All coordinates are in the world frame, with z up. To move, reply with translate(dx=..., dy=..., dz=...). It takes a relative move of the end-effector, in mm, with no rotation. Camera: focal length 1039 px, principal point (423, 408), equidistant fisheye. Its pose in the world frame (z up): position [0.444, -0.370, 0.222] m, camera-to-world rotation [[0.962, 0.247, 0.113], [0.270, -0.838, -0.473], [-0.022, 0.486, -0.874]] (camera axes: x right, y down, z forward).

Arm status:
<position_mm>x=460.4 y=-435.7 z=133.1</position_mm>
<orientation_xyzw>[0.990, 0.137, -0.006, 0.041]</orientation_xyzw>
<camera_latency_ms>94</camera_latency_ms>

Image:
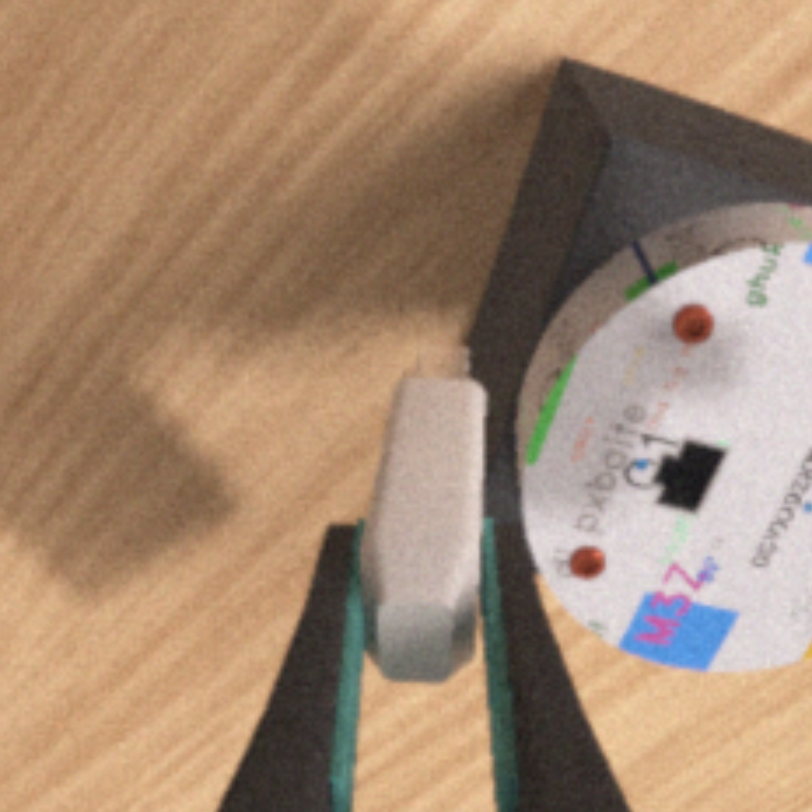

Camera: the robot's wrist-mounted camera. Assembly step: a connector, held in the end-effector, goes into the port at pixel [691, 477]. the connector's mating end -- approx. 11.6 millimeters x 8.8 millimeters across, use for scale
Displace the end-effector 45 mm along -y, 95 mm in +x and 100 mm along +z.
translate(dx=95.0, dy=-45.0, dz=100.0)
